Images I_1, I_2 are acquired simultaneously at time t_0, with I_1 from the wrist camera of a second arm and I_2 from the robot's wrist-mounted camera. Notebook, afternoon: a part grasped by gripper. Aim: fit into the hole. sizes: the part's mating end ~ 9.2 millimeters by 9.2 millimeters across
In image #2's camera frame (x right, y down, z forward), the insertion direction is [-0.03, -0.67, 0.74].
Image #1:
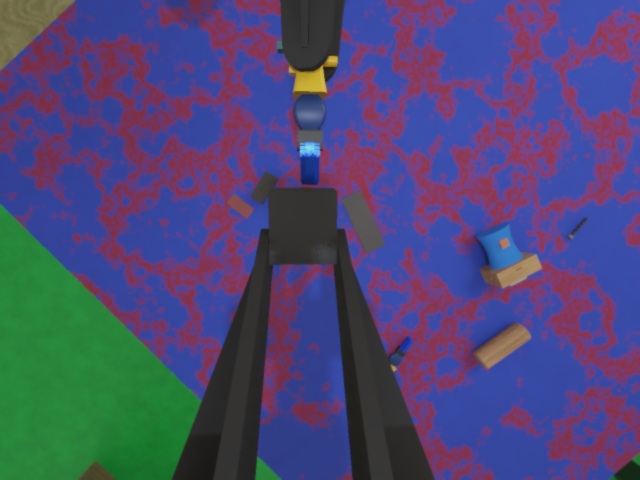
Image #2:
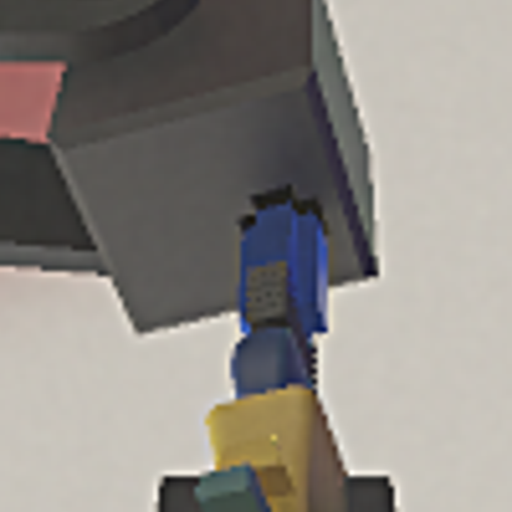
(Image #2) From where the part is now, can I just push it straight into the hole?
Yes. It's lined up and straight, so push it straight in.
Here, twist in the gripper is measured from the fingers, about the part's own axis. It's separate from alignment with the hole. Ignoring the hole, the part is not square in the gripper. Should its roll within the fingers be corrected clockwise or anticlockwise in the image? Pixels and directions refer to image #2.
Clockwise
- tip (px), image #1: (309, 184)
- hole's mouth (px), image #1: (309, 187)
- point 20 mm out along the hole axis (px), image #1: (309, 146)
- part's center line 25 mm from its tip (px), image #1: (309, 132)
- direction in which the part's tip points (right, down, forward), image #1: [-0.01, 0.98, 0.18]
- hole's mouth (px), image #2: (284, 226)
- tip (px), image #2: (284, 232)
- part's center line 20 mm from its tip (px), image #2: (282, 328)
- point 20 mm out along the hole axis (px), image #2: (282, 320)
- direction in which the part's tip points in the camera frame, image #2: [-0.03, -0.67, 0.74]
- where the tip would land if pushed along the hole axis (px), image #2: (284, 226)
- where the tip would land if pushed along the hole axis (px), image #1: (309, 187)
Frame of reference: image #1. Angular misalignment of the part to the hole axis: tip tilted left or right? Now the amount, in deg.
0°
